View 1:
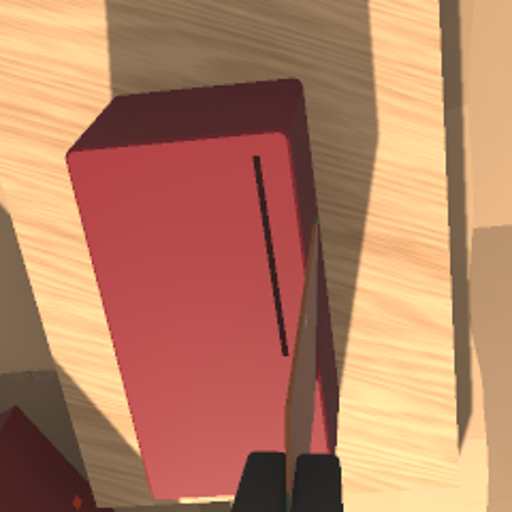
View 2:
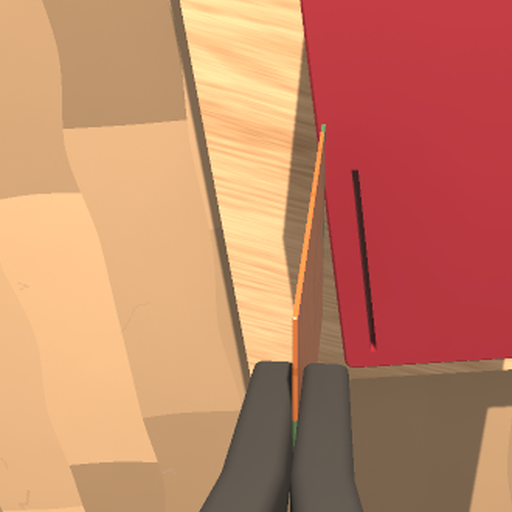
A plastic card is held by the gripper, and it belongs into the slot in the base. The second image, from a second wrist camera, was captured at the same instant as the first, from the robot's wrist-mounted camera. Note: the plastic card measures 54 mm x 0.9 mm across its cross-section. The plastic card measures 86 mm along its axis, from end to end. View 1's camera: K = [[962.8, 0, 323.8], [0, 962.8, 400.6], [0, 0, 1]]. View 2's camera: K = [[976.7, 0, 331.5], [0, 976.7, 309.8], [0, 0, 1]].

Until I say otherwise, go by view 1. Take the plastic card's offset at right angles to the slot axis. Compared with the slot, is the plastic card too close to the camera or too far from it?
Too far
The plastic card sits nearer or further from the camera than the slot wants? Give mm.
Further, 11 mm.
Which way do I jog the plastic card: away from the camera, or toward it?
toward
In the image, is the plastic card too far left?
No
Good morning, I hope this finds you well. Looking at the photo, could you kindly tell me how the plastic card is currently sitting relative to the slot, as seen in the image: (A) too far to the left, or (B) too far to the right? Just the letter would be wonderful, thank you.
B
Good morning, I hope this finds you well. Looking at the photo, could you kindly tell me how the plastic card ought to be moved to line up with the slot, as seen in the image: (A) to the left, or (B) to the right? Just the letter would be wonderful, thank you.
A
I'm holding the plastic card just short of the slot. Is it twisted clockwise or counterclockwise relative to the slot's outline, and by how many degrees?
Clockwise, 7 degrees.
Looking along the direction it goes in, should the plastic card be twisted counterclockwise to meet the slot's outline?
Yes.
